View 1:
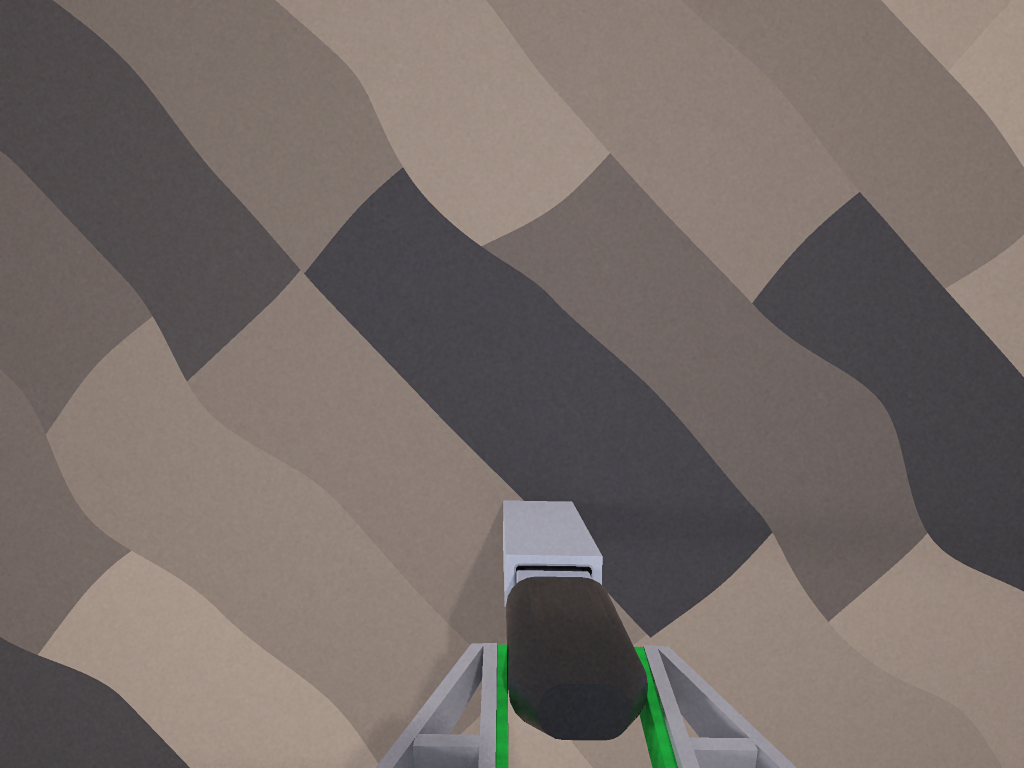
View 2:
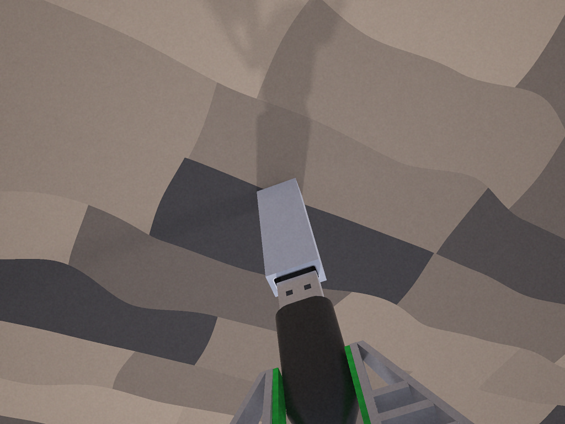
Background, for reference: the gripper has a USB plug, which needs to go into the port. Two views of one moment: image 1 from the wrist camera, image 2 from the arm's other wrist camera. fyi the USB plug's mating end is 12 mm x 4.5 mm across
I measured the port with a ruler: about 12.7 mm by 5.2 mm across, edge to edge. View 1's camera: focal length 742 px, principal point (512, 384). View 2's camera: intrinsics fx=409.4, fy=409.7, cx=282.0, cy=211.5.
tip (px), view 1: (552, 584)
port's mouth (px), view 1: (553, 581)
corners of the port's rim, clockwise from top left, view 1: (515, 565), (591, 566), (591, 597), (515, 596)
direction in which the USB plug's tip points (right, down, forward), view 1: [-0.02, -0.02, 1.00]
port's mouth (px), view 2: (296, 278)
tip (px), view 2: (298, 281)
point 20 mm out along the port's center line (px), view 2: (307, 331)
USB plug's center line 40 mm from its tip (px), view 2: (324, 410)
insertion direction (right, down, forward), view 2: [-0.10, -0.52, 0.85]
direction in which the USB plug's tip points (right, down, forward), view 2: [-0.10, -0.52, 0.85]
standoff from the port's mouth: 1.6 mm
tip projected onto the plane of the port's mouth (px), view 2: (297, 278)
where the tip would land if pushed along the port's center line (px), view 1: (551, 581)
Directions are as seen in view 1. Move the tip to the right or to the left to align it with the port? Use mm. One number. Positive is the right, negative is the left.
0.3
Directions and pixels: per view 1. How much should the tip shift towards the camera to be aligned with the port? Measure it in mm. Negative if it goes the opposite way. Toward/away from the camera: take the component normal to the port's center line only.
-0.1
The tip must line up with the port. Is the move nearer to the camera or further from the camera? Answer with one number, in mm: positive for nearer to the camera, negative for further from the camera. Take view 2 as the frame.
-0.1
